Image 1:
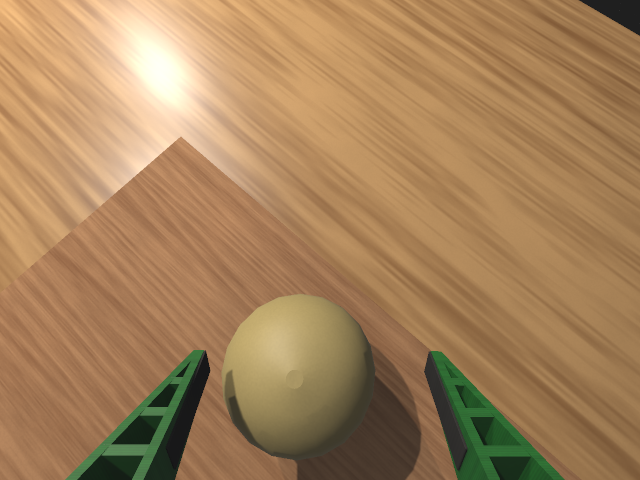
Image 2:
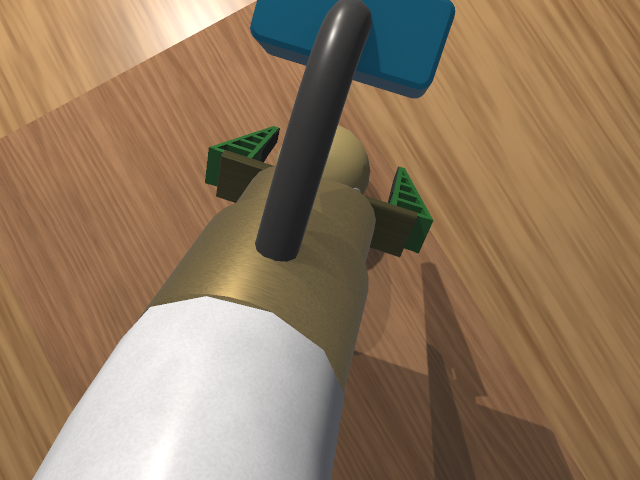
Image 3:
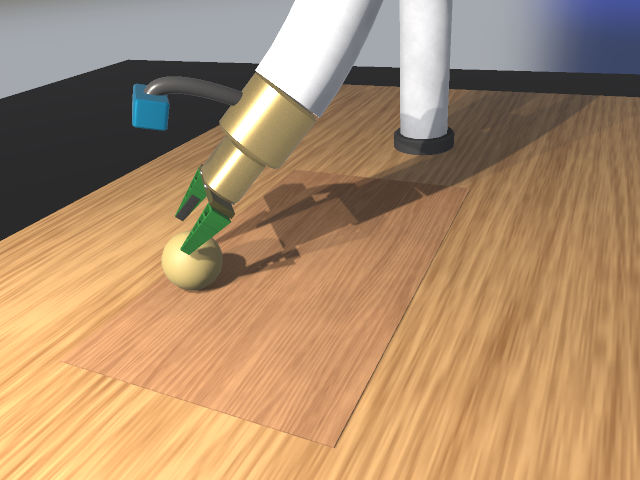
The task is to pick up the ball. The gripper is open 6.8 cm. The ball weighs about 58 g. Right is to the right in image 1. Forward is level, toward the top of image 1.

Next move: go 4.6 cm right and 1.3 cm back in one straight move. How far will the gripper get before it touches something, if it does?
About 1.0 cm
